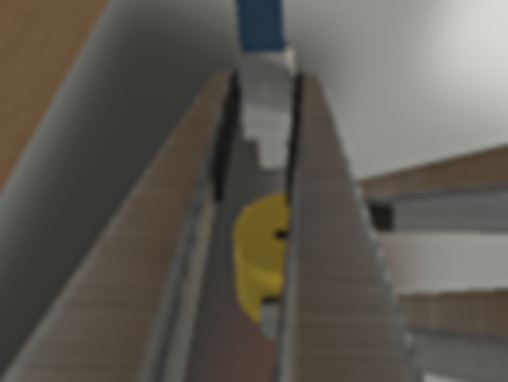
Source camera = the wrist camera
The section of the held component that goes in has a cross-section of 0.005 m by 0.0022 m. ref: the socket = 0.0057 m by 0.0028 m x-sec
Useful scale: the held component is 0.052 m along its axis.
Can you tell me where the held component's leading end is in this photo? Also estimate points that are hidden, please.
(273, 163)
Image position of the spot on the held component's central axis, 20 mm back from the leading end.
(265, 72)
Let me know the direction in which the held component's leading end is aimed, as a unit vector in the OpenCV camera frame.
[0.02, 0.86, 0.50]
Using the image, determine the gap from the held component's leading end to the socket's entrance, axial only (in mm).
23
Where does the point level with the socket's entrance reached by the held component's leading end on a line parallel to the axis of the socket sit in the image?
(277, 255)
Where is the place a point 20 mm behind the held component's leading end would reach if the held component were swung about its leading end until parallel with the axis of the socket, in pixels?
(270, 72)
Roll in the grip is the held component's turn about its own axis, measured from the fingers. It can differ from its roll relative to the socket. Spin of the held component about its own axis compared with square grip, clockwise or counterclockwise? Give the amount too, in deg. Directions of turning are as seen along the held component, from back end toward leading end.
Can't tell exactly from this view: probably between 11.0 degrees clockwise and 32.0 degrees counterclockwise. I'd look again from closer, or from another side.
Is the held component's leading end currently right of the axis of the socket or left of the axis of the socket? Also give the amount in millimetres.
2 mm left
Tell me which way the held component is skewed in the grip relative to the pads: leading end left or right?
Right
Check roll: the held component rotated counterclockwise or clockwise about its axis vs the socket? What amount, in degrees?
Unclear from this view: probably between 23.0 degrees clockwise and 20.0 degrees counterclockwise. A closer look or another angle would help.
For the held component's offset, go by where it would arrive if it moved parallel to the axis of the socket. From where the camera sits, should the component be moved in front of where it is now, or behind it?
behind
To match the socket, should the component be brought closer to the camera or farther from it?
Farther
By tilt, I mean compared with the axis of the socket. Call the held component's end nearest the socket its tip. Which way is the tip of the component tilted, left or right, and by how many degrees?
Right, 2.2 degrees
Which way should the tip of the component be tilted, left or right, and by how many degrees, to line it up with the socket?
Left, 2.2 degrees
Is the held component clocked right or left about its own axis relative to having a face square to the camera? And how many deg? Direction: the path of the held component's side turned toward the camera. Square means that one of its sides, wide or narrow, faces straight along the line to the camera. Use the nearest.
Unclear from this view: probably between 24.0 degrees left and 19.0 degrees right. I'd look again from closer, or from another side.
